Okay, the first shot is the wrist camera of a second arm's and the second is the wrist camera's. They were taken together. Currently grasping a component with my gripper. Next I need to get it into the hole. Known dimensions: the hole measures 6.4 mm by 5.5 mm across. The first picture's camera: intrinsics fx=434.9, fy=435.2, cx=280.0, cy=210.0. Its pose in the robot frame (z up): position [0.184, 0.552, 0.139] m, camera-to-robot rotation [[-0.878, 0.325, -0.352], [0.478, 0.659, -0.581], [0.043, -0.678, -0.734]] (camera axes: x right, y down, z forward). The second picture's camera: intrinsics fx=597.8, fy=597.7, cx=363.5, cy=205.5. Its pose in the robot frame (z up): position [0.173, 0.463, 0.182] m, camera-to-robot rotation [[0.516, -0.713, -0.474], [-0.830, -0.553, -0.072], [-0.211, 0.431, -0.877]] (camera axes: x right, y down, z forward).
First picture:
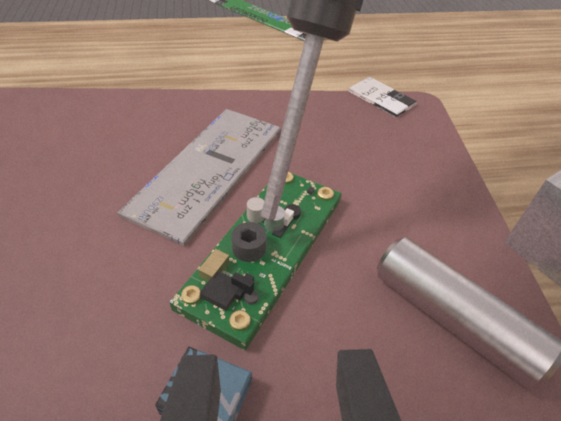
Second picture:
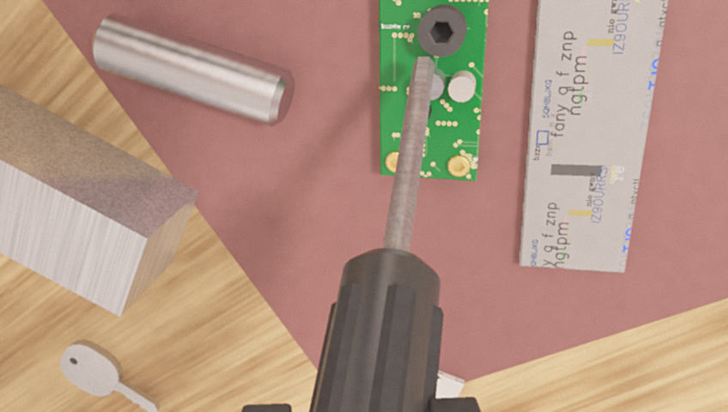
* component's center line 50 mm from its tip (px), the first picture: (303, 79)
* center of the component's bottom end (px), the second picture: (424, 63)
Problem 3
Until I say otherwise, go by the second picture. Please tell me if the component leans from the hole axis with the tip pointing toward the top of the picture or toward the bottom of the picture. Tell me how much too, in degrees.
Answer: up, 28°
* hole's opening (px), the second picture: (441, 32)
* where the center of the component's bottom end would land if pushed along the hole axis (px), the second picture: (426, 58)
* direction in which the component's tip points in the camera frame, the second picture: [0.16, -0.80, 0.57]
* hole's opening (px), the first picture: (248, 235)
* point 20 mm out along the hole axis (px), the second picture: (433, 47)
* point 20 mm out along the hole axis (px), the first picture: (248, 197)
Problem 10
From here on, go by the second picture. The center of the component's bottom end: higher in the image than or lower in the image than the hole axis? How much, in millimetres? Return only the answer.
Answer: lower, 7 mm
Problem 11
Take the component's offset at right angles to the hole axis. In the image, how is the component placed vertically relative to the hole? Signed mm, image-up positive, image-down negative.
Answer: -7 mm
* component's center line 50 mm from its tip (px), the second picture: (401, 213)
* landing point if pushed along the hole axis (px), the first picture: (267, 226)
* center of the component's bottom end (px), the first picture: (267, 217)
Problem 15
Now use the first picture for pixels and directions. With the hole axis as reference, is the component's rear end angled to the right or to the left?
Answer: right
